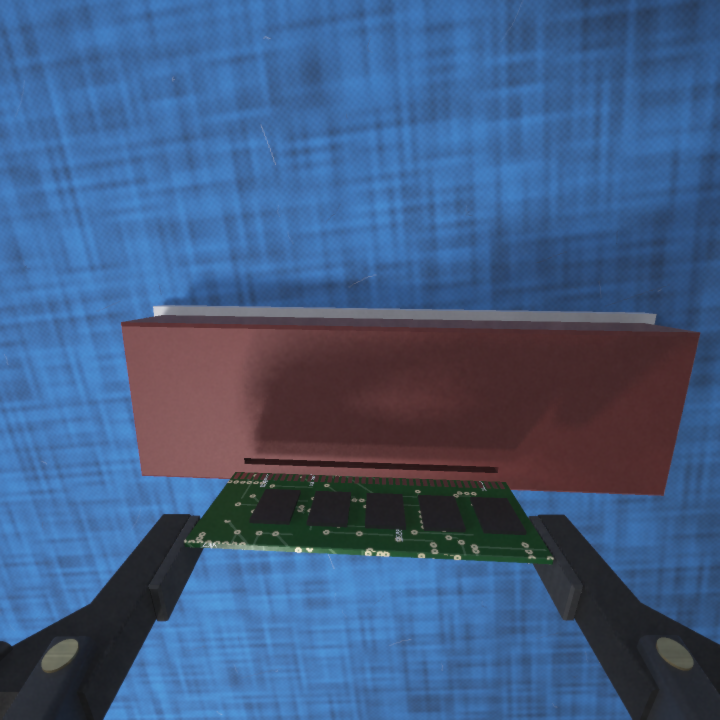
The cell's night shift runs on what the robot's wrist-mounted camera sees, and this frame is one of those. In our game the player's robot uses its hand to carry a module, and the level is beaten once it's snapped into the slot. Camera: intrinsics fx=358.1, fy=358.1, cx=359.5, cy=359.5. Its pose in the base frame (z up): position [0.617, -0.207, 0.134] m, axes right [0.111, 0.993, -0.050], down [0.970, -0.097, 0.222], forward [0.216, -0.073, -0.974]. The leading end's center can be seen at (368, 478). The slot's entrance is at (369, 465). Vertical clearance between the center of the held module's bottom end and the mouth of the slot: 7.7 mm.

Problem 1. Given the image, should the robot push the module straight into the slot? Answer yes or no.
Yes. It's lined up and straight, so guide it straight in.

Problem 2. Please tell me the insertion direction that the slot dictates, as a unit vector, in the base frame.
[0.00, 0.00, -1.00]

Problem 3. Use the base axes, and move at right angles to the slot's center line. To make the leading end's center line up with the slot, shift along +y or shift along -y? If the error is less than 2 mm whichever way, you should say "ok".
ok

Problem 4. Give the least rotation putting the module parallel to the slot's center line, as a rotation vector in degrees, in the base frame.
[0, 0, 0]

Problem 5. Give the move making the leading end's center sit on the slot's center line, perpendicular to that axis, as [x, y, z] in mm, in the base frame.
[-0.1, 0.1, 0.0]

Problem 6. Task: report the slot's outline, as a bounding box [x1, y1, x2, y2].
[248, 458, 494, 473]

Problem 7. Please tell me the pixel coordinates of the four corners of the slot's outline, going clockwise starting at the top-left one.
(248, 458), (494, 466), (493, 473), (248, 464)

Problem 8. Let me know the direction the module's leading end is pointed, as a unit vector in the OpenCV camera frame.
[0.05, -0.22, 0.97]

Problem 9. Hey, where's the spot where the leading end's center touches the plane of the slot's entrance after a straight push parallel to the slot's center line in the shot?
(368, 465)

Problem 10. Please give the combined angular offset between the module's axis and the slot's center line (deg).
0°
